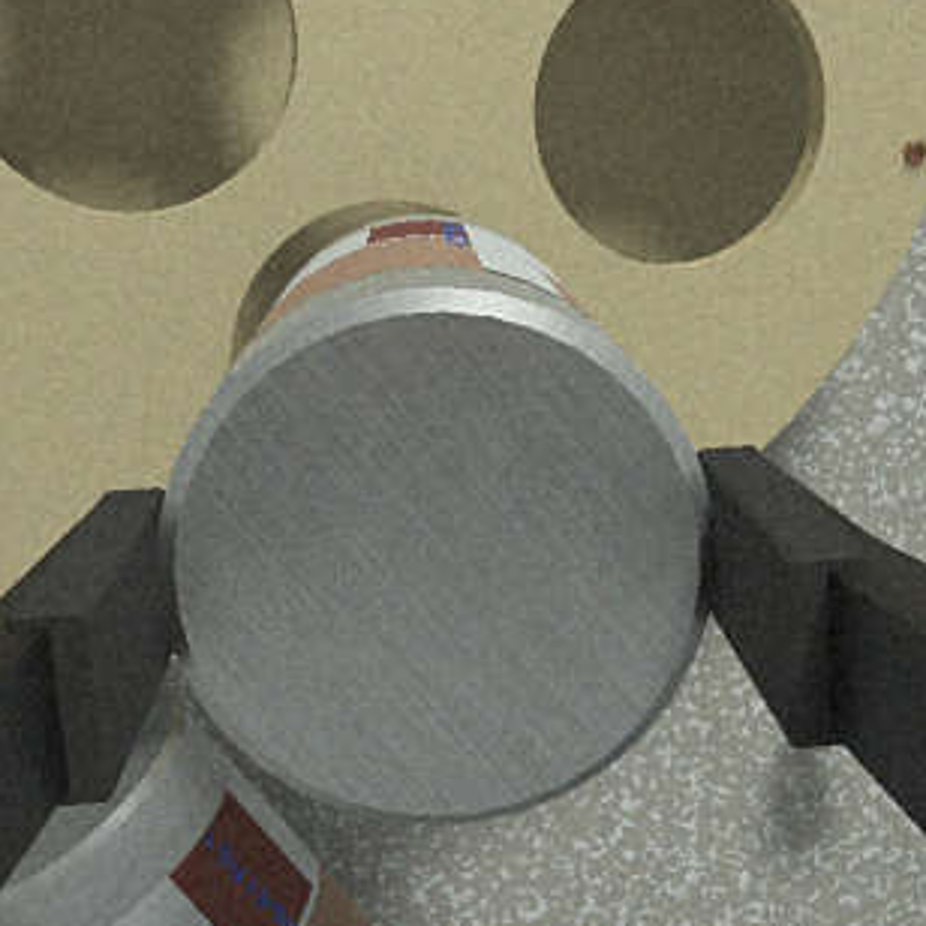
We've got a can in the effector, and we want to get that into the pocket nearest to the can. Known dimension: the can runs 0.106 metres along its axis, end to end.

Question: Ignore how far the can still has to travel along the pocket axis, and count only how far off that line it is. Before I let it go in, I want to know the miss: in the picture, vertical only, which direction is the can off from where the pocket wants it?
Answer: Up
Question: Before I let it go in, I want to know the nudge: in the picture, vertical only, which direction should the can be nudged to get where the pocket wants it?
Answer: Down
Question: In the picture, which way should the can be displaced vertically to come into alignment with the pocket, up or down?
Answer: Down
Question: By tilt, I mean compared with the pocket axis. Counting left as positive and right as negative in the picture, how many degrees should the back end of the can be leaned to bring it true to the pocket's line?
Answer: -12°
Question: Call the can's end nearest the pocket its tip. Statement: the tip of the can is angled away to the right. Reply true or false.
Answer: true
